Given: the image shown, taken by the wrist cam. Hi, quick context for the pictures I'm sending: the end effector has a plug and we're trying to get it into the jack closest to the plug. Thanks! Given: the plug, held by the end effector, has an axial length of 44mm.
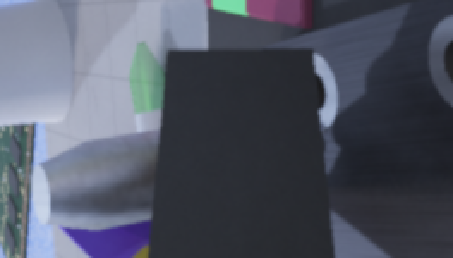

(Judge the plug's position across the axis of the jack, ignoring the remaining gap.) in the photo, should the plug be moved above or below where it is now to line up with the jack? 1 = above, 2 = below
1
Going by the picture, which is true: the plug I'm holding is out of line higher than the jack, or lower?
lower
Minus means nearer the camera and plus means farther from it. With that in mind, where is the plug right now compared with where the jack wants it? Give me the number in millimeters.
-1.4 mm
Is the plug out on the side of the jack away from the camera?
No
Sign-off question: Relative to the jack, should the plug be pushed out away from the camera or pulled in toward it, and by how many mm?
Out away from the camera, 1.4 mm
